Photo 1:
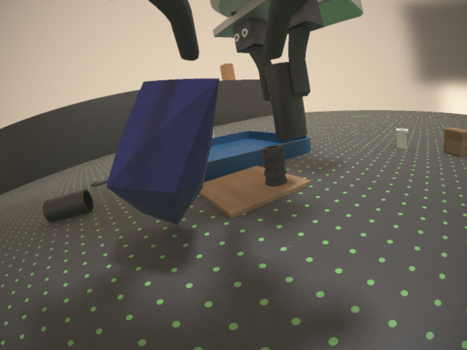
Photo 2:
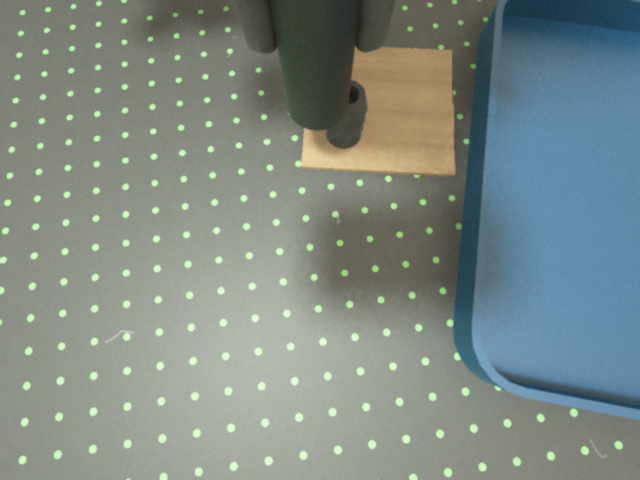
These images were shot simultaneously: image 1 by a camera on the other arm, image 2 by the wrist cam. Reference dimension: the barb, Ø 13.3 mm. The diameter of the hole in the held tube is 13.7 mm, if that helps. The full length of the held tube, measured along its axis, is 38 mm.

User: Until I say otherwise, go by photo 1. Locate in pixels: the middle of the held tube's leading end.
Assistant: (292, 135)

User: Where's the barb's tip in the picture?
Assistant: (272, 147)

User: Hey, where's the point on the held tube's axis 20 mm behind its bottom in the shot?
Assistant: (286, 98)

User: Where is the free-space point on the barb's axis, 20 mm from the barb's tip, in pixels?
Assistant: (267, 110)

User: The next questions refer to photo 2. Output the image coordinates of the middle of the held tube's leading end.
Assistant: (317, 104)

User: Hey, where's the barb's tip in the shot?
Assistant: (348, 94)

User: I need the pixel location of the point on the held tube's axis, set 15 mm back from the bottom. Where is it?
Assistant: (316, 61)

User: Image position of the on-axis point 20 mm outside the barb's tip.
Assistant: (355, 37)

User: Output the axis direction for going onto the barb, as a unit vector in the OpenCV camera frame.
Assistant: [0.01, 0.22, 0.98]

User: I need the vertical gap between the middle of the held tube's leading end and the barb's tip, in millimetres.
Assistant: 5.3 mm

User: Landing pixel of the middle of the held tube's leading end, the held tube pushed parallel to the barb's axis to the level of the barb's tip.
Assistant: (317, 115)

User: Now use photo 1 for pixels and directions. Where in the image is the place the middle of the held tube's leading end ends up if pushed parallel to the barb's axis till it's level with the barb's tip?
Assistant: (293, 145)

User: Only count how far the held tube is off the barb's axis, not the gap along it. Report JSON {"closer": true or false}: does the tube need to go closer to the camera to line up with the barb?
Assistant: {"closer": false}

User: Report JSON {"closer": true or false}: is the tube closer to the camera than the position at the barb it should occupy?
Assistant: {"closer": true}

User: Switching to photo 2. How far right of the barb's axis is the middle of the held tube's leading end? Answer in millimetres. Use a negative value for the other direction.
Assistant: -8.6

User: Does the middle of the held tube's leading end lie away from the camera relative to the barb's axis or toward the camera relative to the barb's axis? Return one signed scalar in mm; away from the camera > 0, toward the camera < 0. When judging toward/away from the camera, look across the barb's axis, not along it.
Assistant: -7.6
